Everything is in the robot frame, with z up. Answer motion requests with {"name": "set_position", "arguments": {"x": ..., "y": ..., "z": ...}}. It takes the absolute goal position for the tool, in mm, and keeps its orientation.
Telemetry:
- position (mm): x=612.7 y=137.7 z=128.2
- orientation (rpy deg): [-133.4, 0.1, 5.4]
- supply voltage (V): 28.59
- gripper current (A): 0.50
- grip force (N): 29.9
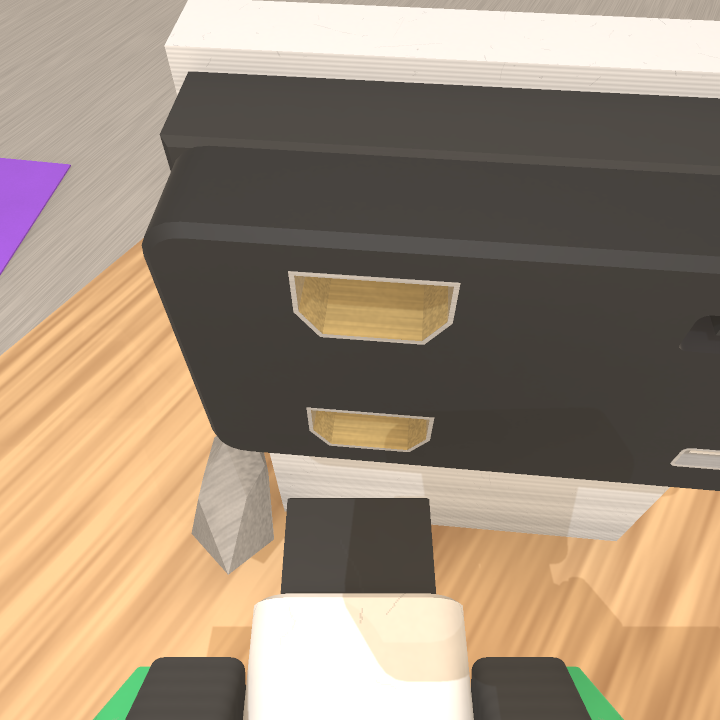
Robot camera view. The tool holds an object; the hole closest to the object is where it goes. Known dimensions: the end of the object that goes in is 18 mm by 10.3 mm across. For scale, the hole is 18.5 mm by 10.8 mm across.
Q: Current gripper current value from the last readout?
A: 0.50 A
